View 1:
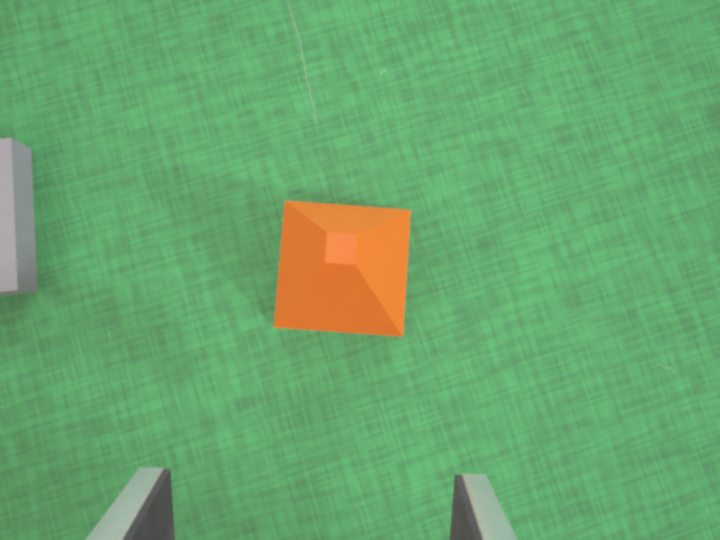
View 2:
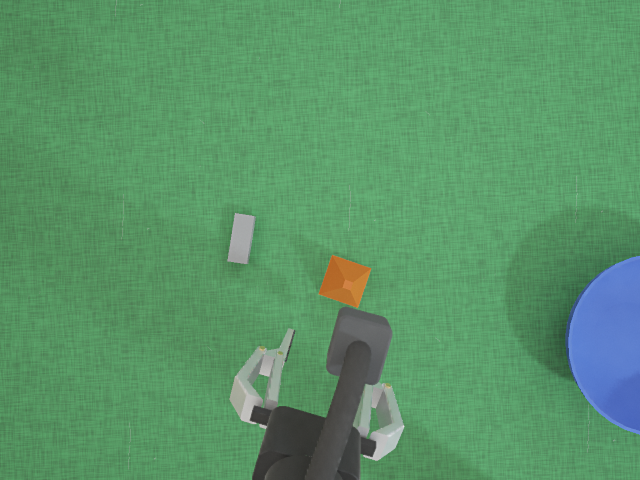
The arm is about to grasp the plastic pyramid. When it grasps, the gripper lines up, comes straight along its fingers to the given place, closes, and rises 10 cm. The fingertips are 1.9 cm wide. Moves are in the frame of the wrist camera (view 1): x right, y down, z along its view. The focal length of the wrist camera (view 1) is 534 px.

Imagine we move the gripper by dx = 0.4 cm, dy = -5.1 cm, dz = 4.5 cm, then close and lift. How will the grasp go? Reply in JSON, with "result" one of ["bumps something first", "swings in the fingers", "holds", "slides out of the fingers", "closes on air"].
{"result": "holds"}
